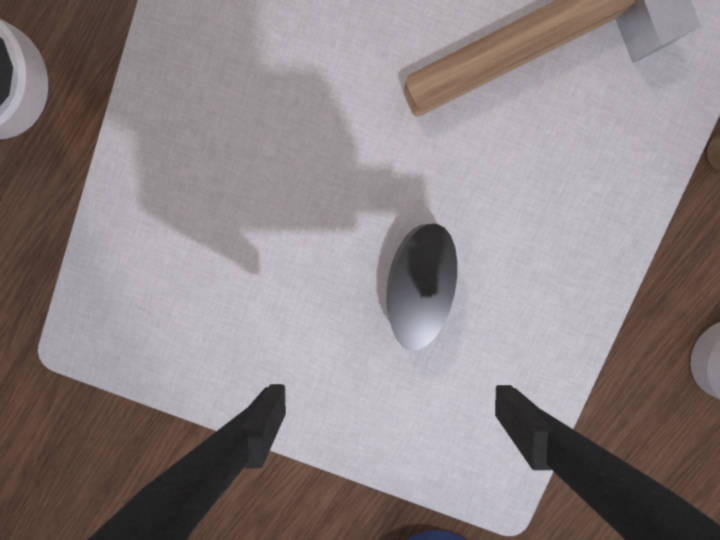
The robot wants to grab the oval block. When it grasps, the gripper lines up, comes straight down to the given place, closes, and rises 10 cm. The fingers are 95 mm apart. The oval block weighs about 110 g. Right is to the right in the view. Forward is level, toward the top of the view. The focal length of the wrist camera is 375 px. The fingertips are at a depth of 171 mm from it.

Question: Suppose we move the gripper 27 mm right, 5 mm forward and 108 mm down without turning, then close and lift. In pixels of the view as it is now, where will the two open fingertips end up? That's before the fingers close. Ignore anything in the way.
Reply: (353, 327) and (483, 327)

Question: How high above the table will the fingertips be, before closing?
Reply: 30 mm

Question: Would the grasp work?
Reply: Yes

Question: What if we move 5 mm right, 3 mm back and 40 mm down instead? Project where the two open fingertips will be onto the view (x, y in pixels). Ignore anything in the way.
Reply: (309, 372) and (478, 372)

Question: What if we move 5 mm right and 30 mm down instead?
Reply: (306, 374) and (484, 375)
